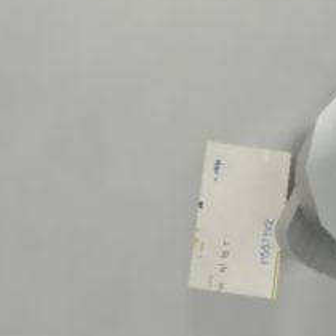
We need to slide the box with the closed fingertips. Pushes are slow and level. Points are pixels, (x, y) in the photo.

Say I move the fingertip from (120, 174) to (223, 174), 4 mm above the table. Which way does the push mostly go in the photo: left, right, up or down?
right

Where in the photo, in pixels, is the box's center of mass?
(239, 218)

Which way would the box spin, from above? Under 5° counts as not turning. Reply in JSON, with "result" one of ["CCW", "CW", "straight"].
{"result": "CW"}
